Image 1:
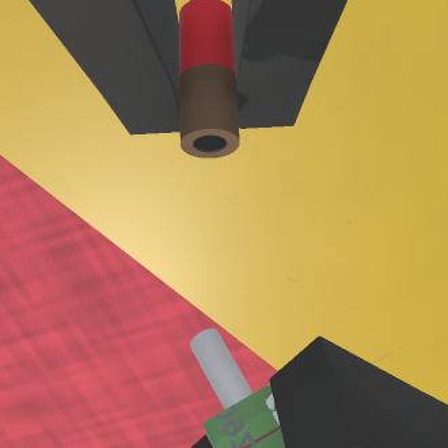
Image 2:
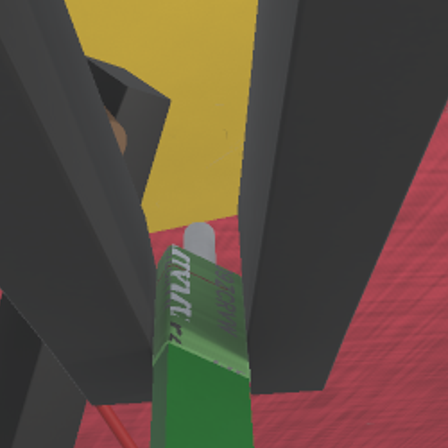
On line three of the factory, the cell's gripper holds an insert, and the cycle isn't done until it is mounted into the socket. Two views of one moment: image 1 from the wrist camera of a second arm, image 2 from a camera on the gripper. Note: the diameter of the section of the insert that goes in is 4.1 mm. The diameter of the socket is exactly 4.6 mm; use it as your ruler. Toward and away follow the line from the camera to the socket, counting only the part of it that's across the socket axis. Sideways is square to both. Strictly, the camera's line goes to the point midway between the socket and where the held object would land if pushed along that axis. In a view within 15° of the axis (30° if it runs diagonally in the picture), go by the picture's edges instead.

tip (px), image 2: [199, 234]

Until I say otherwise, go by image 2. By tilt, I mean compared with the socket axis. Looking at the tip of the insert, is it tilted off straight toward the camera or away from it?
Away

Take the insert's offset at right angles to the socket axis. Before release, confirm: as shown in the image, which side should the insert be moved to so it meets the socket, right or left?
Left

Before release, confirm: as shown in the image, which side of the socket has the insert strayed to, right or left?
Right
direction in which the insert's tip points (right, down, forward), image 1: [-0.48, -0.66, 0.58]
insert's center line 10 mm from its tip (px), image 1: [240, 404]
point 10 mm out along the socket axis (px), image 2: [127, 180]
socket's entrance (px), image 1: [209, 144]
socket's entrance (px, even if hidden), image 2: [100, 146]
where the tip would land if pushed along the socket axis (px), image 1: [198, 152]

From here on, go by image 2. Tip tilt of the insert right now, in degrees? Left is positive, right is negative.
-17°
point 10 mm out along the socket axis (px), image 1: [211, 206]
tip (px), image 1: [203, 337]
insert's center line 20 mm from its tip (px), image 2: [200, 315]
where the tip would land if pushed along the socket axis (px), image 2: [116, 134]

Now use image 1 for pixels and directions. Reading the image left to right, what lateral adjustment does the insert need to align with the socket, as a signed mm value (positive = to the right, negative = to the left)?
+1.6 mm

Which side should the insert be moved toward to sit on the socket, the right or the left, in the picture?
right
